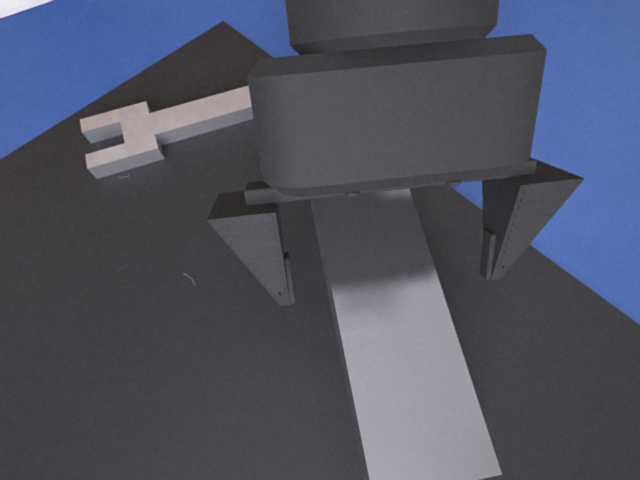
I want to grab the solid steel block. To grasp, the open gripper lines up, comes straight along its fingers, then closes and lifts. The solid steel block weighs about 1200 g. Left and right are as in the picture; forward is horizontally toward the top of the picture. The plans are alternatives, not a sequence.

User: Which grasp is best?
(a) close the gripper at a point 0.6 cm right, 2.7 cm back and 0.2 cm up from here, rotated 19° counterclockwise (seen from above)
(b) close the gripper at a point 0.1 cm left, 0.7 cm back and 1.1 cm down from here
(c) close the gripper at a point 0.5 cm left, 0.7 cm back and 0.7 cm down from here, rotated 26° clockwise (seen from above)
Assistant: (b)

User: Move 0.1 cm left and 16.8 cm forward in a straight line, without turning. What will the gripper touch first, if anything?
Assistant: Nothing

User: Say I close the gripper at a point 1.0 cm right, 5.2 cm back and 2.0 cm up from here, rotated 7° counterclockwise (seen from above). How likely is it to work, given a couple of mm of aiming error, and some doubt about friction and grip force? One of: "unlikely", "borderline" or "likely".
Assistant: unlikely

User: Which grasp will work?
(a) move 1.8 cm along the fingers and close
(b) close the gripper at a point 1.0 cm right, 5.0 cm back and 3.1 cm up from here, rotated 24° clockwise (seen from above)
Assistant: (a)

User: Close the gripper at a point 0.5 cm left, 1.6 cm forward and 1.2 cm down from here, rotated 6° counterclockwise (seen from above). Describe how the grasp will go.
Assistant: It swings in the fingers, since they grip too far from its center of mass.

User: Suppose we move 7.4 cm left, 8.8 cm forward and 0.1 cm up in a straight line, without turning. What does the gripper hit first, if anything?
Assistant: The solid steel block

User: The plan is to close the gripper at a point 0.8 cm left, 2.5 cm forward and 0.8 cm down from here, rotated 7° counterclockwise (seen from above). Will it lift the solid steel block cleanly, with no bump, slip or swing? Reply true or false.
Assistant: false

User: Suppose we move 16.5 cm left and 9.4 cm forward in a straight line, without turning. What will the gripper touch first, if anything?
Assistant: The solid steel block
